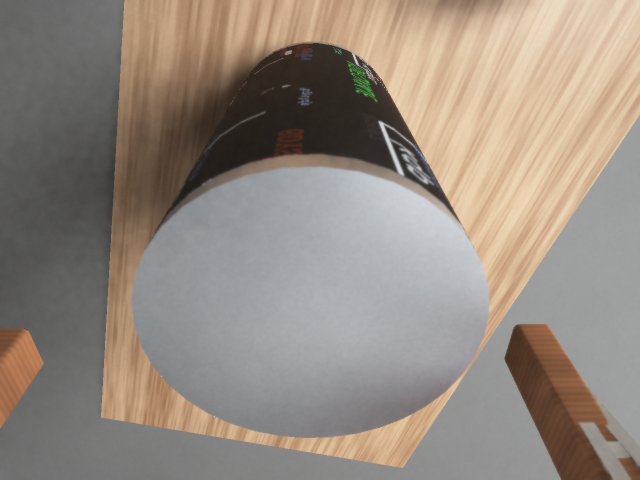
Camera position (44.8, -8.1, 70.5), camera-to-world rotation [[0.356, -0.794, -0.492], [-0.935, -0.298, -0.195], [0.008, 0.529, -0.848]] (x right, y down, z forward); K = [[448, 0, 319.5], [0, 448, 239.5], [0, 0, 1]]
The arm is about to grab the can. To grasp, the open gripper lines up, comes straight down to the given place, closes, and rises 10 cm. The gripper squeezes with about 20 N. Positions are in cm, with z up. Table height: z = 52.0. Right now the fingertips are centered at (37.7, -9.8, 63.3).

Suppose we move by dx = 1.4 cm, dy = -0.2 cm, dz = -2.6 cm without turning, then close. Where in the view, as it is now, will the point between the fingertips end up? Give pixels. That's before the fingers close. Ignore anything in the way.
(306, 234)

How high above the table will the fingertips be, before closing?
8.7 cm

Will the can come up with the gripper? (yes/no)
yes
